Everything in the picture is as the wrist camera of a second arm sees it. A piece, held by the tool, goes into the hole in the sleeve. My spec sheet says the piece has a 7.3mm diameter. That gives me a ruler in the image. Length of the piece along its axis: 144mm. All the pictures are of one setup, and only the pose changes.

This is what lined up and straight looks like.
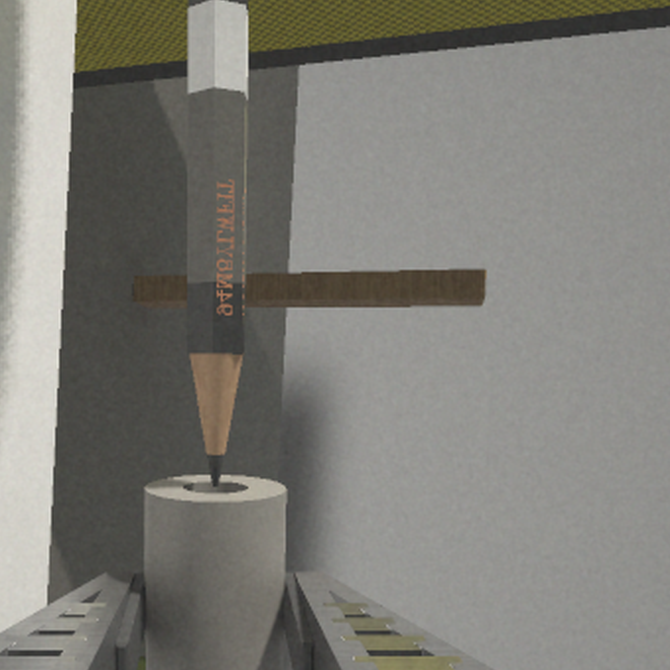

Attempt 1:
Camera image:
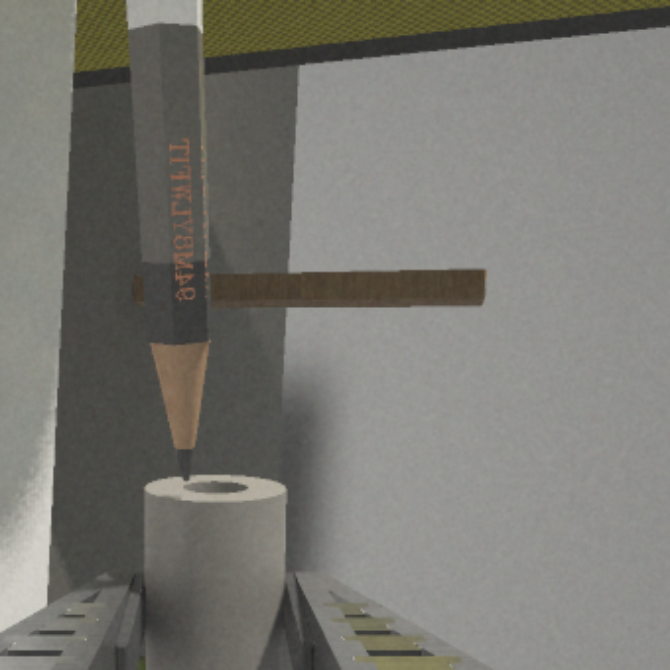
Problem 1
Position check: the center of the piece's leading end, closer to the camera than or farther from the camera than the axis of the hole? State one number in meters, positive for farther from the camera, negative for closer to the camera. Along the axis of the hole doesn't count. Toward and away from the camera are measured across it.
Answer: -0.0065

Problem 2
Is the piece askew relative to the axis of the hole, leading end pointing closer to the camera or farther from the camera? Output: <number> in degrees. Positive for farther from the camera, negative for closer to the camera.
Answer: 11

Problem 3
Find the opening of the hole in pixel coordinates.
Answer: (215, 487)

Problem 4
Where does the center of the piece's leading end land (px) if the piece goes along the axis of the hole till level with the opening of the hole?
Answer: (186, 498)

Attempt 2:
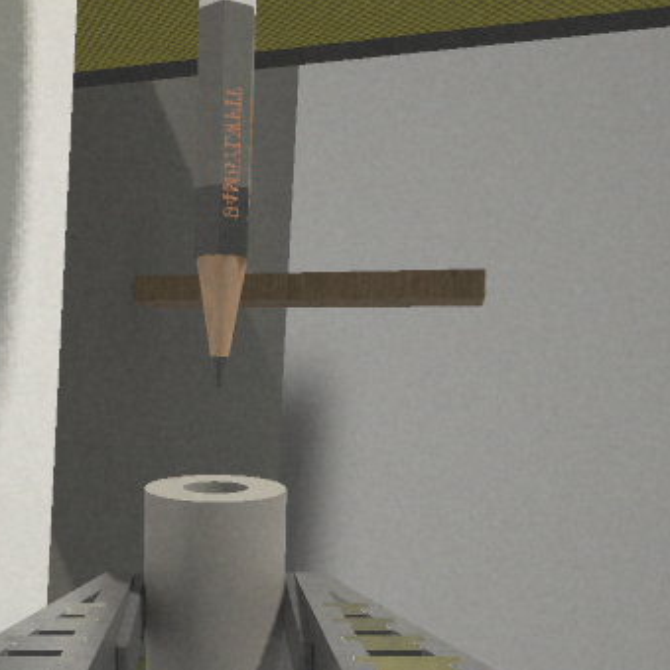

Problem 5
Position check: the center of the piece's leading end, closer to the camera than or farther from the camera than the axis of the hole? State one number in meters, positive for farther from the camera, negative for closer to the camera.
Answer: 0.0044

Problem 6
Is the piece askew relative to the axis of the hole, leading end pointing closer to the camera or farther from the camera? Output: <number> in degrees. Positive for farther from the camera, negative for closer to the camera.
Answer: -2

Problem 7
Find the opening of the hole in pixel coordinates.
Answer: (215, 487)

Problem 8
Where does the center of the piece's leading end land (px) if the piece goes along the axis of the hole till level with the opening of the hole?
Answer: (218, 480)

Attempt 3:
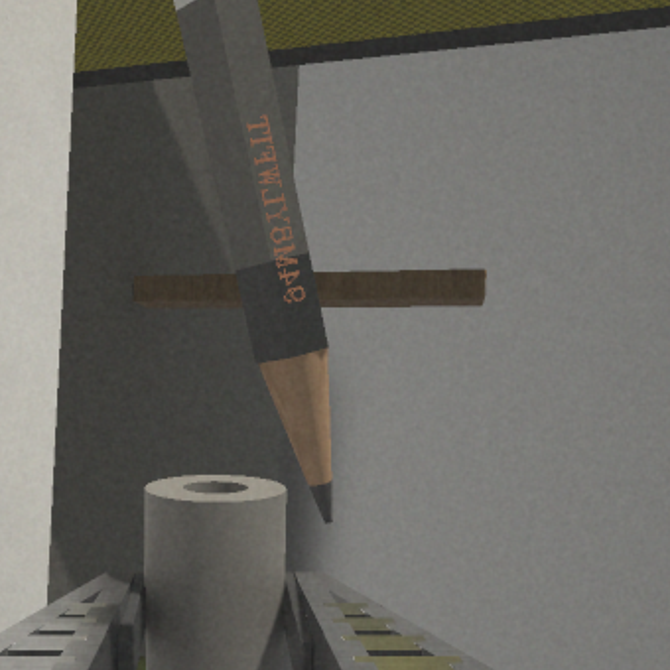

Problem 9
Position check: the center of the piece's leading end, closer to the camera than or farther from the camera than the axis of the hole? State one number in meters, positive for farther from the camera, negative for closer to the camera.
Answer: -0.0205

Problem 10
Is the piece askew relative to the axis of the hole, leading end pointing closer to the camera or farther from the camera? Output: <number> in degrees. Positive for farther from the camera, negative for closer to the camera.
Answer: 4

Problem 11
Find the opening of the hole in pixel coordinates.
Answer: (215, 487)

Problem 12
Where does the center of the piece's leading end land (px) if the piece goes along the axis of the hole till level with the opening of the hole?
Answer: (328, 531)

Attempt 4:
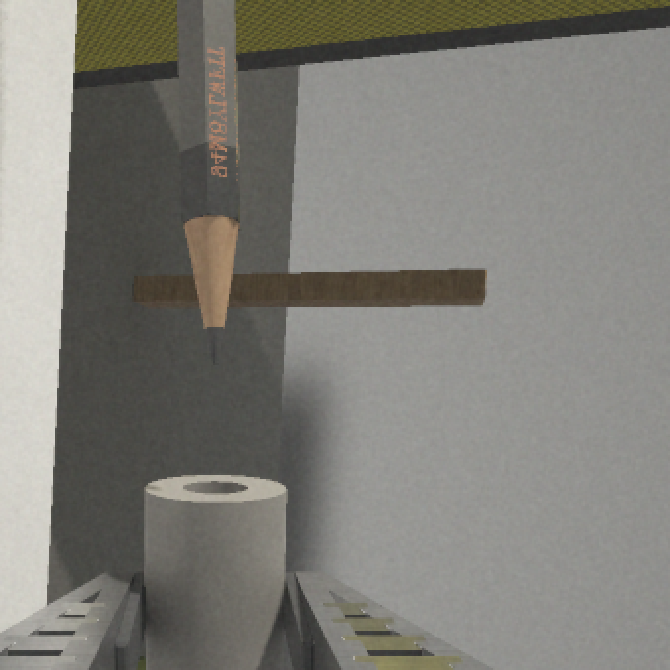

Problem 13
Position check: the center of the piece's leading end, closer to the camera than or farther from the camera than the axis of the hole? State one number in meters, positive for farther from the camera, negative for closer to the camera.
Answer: -0.0037

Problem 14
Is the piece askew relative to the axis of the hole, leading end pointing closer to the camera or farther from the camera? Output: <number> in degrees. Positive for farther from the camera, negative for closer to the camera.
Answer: -10

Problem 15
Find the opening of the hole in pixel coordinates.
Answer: (215, 487)

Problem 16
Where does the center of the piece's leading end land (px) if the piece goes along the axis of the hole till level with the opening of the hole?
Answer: (214, 493)

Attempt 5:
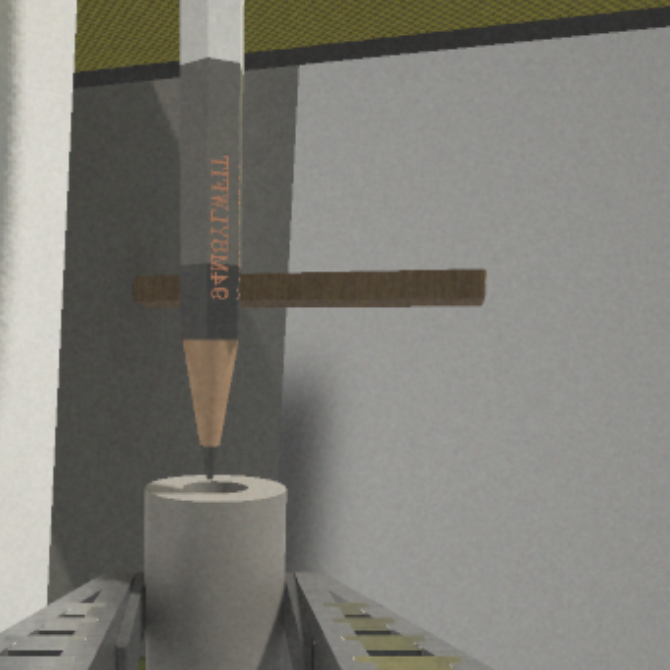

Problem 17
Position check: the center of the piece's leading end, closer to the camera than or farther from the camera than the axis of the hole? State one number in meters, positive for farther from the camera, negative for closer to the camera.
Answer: -0.0040

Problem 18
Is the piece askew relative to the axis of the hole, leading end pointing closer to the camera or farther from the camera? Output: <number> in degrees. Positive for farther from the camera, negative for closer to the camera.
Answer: 0

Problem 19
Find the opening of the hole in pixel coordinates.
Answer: (215, 487)

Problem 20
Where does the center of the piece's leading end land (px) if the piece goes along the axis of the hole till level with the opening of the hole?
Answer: (209, 493)

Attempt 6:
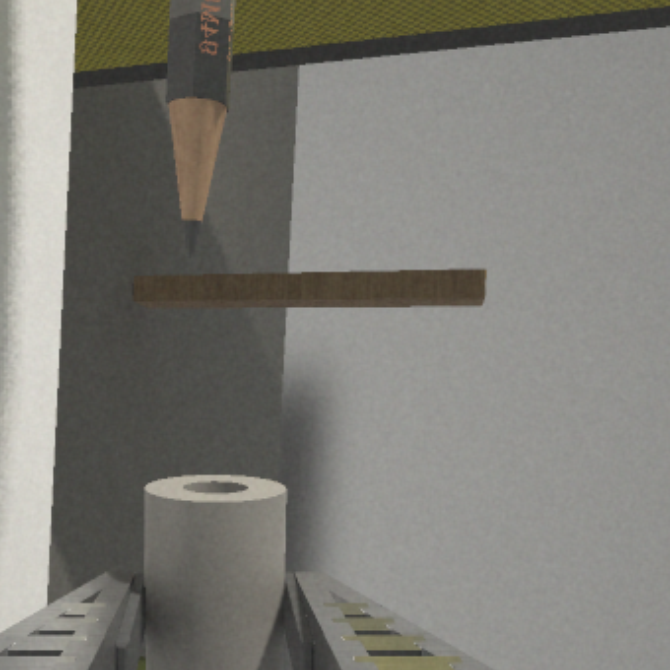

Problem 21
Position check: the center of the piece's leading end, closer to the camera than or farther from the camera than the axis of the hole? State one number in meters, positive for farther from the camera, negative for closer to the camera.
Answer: -0.0033

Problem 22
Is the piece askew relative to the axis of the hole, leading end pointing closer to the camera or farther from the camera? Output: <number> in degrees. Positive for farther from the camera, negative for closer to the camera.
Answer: 2

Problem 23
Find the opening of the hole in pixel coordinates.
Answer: (215, 487)

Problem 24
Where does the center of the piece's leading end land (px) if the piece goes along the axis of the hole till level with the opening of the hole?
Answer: (189, 492)

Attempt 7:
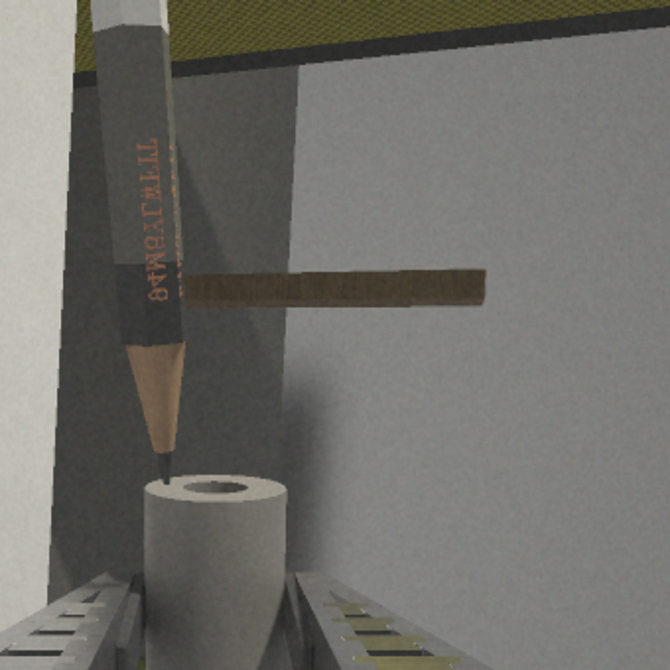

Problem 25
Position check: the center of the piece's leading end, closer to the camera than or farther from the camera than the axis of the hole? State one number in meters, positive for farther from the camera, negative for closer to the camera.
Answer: -0.0073

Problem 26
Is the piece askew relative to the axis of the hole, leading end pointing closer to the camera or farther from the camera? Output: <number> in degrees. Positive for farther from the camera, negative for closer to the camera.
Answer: 9

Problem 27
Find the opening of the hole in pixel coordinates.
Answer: (215, 487)

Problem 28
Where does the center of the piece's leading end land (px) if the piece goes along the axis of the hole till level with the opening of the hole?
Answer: (166, 499)
